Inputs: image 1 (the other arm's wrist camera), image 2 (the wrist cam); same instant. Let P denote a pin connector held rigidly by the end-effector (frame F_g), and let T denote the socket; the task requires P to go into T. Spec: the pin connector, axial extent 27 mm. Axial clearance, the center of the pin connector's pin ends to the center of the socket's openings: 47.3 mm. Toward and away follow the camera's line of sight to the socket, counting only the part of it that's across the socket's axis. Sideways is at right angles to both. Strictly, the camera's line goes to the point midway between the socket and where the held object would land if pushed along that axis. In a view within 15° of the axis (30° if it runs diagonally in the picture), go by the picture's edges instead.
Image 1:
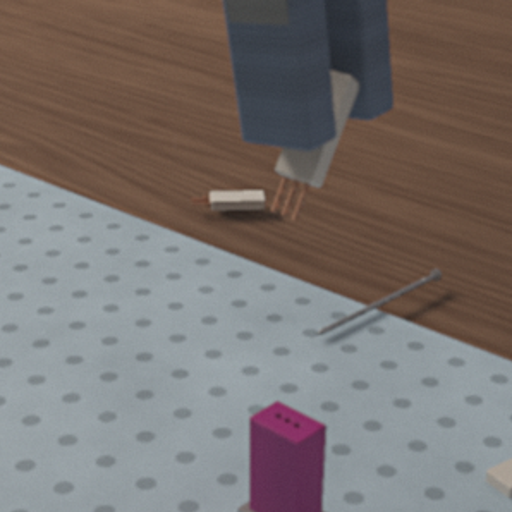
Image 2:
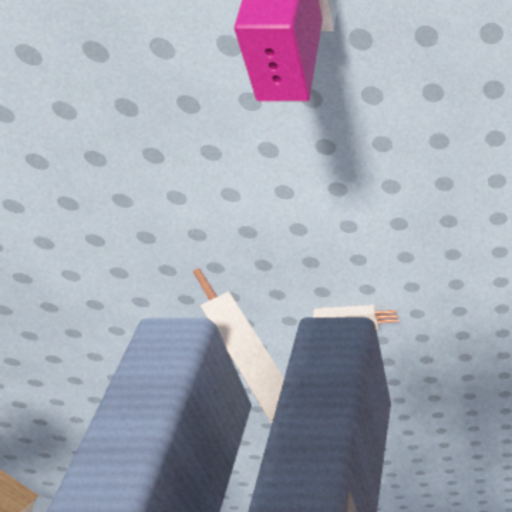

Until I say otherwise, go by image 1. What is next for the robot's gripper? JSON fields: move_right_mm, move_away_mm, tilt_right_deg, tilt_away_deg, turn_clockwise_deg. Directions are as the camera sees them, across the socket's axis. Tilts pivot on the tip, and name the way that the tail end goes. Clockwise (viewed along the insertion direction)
{"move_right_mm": 1.7, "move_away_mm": 2.1, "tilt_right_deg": -20, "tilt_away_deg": -27, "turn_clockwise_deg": 2}
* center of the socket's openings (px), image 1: (287, 420)
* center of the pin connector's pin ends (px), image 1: (283, 215)
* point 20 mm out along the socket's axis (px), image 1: (290, 338)
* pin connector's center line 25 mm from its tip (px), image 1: (333, 83)
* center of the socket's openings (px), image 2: (273, 66)
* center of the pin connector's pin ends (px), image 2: (204, 284)
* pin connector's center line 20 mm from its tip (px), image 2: (270, 390)
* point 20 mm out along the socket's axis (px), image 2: (256, 144)
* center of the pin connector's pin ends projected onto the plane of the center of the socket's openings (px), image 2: (256, 66)
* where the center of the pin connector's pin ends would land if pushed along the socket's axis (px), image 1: (279, 425)
